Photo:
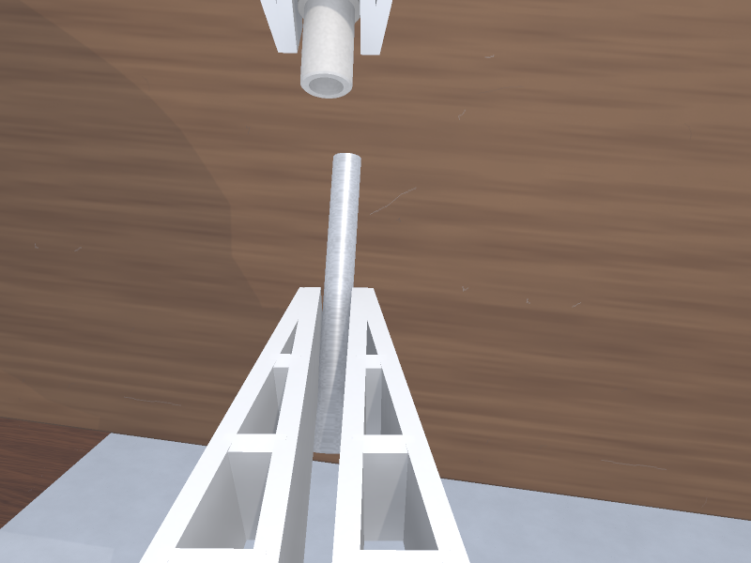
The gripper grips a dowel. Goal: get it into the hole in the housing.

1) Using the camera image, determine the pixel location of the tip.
(347, 158)
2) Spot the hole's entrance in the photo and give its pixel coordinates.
(326, 86)
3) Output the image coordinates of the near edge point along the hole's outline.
(326, 77)
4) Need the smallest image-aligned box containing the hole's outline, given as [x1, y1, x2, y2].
[308, 77, 343, 95]
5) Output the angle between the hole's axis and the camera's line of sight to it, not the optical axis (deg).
61 degrees
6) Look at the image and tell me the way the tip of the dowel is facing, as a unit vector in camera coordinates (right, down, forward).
[0.05, -0.98, 0.19]
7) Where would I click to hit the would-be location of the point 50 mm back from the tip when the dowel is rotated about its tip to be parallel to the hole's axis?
(338, 407)
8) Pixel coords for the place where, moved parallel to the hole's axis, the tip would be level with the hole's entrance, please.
(349, 85)
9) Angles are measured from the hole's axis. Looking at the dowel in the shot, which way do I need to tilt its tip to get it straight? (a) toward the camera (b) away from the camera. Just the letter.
b
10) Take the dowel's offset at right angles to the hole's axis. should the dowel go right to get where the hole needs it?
no
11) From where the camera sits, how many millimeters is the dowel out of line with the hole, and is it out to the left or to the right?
4.9 mm, to the right
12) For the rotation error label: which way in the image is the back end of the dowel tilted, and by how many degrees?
Left, 2°
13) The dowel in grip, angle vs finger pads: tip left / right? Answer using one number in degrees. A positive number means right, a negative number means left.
+3
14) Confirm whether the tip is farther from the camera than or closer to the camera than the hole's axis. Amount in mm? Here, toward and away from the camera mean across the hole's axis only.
closer, 1.2 mm
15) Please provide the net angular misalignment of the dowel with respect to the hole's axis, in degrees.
2 degrees
